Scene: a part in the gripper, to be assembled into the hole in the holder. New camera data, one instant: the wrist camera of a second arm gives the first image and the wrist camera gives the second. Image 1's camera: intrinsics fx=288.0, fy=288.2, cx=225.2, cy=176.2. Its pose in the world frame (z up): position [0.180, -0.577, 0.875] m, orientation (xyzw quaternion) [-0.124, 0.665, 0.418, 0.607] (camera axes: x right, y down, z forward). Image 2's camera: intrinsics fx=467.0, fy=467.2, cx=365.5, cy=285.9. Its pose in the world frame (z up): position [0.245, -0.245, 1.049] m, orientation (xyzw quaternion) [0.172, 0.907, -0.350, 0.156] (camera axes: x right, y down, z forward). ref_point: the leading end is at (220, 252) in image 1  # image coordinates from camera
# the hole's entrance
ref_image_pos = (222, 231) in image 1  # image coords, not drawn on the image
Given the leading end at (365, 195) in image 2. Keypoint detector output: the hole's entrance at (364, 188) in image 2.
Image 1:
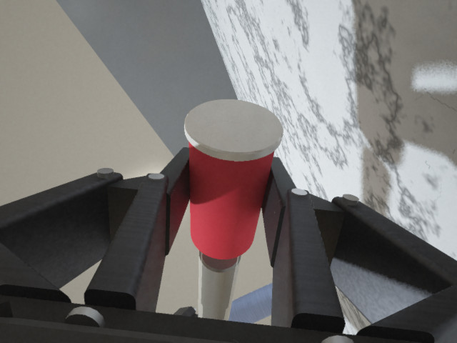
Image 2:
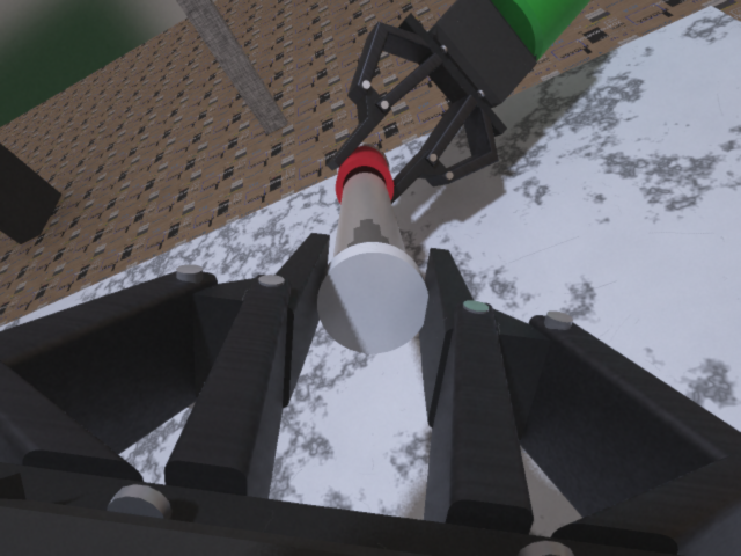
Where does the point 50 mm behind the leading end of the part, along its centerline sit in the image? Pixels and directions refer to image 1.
(215, 294)
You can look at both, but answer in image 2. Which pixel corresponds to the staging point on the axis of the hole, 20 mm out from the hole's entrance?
(365, 195)
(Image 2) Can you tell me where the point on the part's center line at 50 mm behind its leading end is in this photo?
(367, 220)
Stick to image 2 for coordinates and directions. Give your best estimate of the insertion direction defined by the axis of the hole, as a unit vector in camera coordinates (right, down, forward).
[-0.01, -0.39, 0.92]
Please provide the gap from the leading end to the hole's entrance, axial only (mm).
19 mm
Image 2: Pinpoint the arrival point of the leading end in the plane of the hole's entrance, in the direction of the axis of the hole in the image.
(364, 188)
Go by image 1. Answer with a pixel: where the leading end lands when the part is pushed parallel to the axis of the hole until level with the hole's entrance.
(222, 231)
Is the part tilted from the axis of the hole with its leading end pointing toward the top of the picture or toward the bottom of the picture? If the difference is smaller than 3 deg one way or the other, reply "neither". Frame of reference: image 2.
neither
